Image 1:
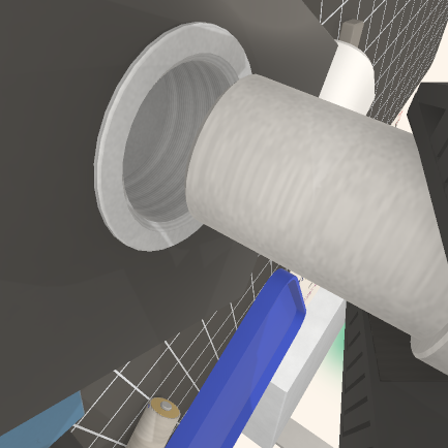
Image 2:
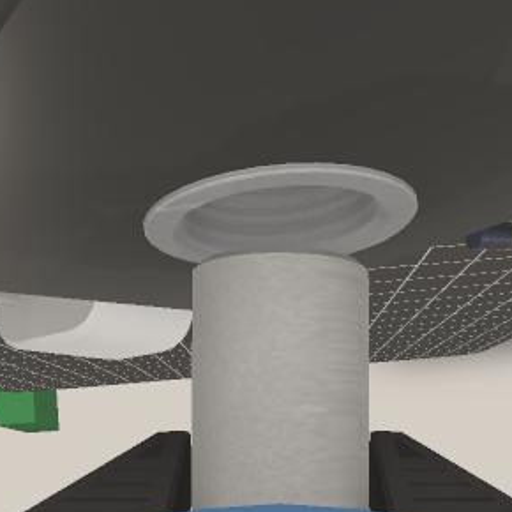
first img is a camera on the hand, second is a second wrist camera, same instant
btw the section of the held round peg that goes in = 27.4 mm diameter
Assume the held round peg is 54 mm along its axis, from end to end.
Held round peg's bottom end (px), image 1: (227, 149)
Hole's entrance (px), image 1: (193, 150)
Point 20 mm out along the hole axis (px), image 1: (290, 193)
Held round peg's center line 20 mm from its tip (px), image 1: (328, 196)
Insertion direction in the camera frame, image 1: [-0.83, -0.42, 0.37]
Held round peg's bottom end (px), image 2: (280, 267)
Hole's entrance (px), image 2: (281, 229)
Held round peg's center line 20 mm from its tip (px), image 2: (280, 395)
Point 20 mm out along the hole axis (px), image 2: (292, 359)
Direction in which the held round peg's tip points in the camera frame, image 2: [0.00, -1.00, 0.03]
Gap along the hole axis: 4.9 mm
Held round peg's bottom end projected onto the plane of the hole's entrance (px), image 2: (277, 237)
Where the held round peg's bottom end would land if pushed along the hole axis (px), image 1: (205, 140)
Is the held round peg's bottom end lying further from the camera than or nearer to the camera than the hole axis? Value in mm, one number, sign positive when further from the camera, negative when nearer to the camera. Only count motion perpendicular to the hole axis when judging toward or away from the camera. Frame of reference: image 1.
+2.7
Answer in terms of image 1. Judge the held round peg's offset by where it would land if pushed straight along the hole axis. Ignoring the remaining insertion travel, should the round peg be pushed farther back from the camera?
No.
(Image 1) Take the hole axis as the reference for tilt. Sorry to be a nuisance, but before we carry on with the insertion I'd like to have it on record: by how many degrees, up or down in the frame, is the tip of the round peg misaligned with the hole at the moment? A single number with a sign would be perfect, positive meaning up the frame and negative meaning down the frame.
+2°
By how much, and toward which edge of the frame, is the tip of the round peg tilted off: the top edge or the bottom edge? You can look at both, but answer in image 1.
2° toward the top edge
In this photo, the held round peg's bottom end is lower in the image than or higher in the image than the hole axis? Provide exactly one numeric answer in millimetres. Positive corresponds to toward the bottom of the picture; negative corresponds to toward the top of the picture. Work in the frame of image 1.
-2.5
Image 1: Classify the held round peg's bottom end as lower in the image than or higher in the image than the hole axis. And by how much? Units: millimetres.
Higher, 2.5 mm
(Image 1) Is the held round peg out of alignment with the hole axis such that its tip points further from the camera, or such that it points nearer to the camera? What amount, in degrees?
Nearer, 5°
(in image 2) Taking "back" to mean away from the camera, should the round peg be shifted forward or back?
forward
